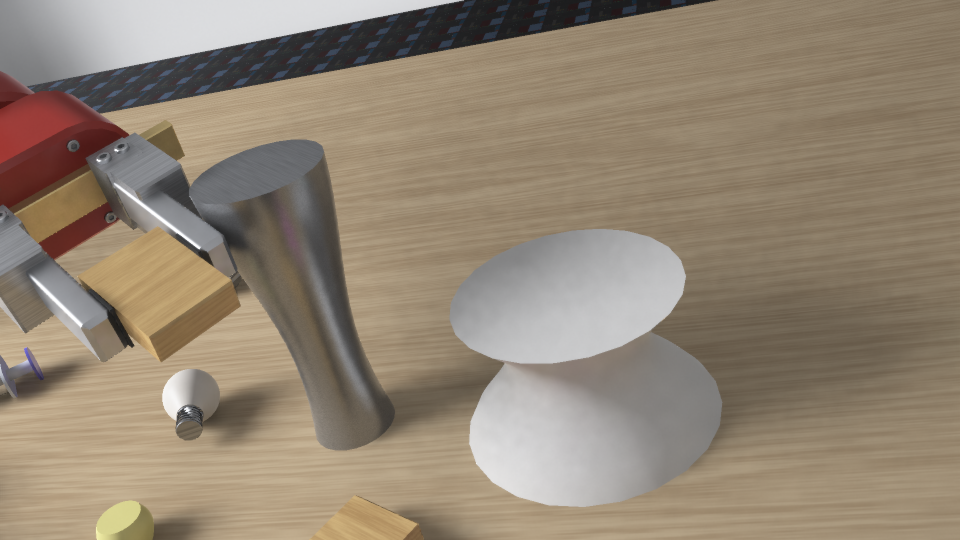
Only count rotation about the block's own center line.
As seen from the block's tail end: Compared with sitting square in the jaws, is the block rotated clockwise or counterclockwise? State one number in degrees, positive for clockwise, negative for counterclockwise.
-2
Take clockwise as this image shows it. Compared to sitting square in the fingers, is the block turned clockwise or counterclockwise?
clockwise
